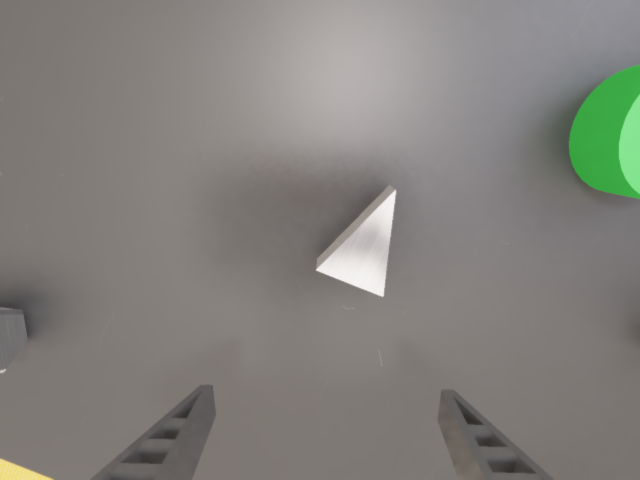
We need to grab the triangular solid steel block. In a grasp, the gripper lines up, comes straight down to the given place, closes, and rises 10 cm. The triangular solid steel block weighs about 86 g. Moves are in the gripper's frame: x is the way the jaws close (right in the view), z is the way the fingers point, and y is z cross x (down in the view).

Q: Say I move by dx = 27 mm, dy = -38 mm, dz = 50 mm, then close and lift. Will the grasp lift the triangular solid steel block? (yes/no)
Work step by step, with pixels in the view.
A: Open fingertips: [304, 247] and [475, 248]
Their height above the table: 12 mm
Way in: clear.
The fingers overlap it by 3 mm from their tips.
Width at the pads: 22 mm
Once gripped, the pads press on it about 20° from head-on.
Weight: about 86 g
Center of mass: [362, 248], 2 mm horizontally from the middle of where it's gripped
The pads can hold that.
Answer: yes

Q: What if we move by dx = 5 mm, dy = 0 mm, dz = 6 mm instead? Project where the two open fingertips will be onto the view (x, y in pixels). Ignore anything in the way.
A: [234, 386] and [448, 391]

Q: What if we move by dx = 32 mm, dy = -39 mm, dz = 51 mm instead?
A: [316, 244] and [486, 245]

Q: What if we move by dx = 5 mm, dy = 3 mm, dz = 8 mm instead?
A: [234, 390] and [444, 394]

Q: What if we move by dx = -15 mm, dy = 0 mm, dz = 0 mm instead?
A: [169, 399] and [393, 403]

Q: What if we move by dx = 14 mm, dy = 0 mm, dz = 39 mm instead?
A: [274, 334] and [442, 336]

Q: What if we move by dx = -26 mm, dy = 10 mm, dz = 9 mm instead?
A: [157, 400] and [358, 404]

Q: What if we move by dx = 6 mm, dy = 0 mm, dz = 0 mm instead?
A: [232, 401] and [458, 406]
